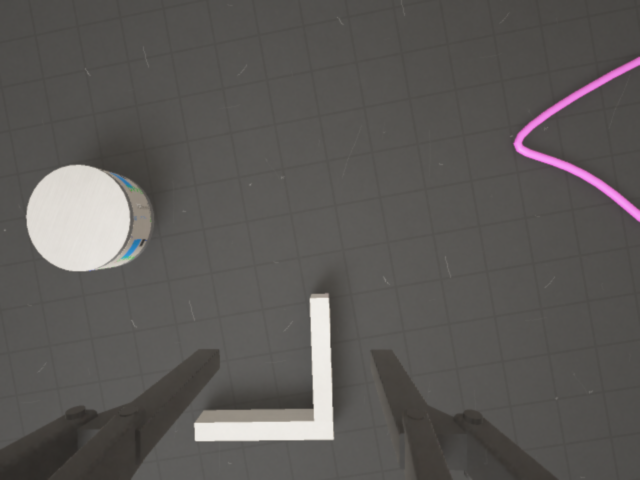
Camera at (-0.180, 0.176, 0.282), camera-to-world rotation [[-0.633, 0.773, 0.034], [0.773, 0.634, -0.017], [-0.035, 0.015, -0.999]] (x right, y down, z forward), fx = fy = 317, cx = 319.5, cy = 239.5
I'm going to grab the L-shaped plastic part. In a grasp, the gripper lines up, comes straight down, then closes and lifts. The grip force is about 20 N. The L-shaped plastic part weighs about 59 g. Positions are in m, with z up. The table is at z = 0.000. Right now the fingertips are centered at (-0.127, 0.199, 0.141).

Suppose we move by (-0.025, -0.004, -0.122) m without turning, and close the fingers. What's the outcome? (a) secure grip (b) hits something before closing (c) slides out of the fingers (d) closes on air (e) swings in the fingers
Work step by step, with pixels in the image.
Open fingertips: (285, 275) and (367, 275)
Their height above the table: 0.019 m
Way in: clear.
Between the pads: nothing. They close 0.014 m to the side of it.
Answer: d

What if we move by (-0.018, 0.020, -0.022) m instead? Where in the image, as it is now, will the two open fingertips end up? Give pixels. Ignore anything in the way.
(286, 339) and (418, 340)

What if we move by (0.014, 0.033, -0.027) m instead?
(267, 398) and (395, 399)

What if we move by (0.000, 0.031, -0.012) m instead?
(276, 390) and (417, 391)

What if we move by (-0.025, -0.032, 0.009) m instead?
(190, 274) and (351, 274)
